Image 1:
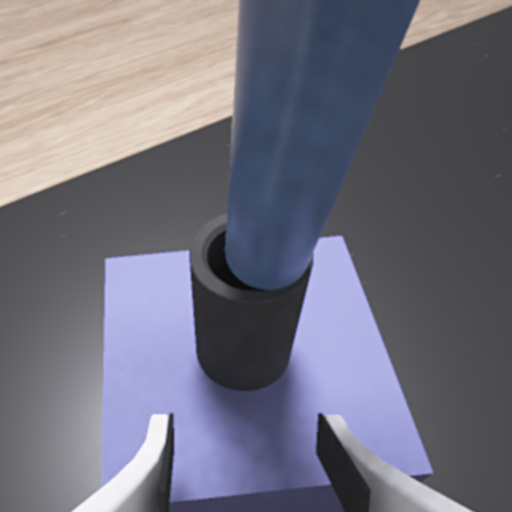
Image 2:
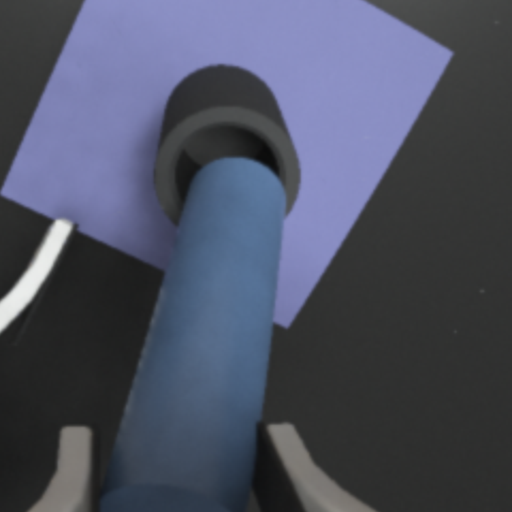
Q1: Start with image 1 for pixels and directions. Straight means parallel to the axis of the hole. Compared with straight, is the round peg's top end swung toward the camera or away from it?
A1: The top end is swung toward the camera.
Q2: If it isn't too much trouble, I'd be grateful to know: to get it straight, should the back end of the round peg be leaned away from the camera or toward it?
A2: Away
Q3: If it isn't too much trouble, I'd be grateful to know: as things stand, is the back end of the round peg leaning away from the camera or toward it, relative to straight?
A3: Toward
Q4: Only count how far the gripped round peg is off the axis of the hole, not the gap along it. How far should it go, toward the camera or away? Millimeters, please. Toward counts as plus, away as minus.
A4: -2.0 mm
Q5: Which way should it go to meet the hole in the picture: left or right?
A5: Left
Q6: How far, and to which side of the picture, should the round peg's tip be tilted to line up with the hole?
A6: 2° to the right
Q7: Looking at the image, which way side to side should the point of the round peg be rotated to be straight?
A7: Right
